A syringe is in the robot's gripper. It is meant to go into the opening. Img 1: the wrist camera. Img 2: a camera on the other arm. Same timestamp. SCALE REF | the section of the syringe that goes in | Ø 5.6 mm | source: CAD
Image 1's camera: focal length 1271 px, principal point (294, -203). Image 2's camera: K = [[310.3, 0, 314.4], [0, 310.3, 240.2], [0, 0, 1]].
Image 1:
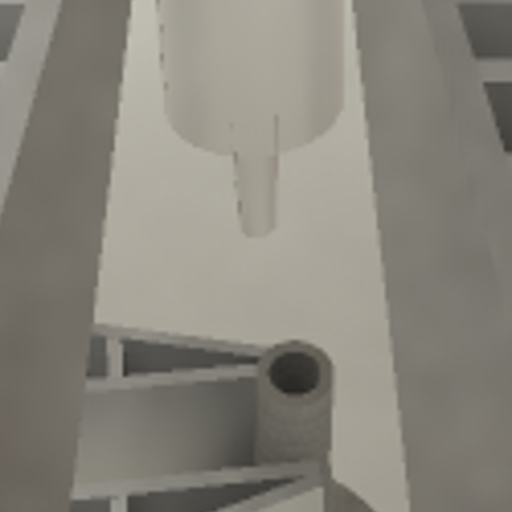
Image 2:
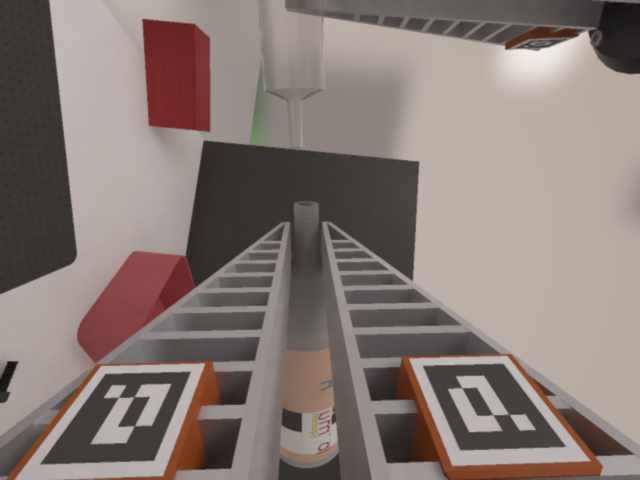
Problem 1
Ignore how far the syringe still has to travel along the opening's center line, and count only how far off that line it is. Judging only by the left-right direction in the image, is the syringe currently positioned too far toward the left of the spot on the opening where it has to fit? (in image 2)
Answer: Yes
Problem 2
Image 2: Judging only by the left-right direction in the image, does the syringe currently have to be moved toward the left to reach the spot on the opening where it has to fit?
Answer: No
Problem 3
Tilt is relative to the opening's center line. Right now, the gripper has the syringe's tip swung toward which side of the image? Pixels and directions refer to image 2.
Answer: Right
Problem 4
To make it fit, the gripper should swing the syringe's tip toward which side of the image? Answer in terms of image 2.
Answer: Left
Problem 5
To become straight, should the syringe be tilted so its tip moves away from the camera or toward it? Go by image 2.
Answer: It should be tilted so its tip moves toward the camera.
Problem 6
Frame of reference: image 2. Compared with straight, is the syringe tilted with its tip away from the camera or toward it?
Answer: It's tilted with its tip away from the camera.
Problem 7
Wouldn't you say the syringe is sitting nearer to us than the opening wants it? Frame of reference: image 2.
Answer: Yes
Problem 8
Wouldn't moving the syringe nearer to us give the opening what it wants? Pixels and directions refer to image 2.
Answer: No
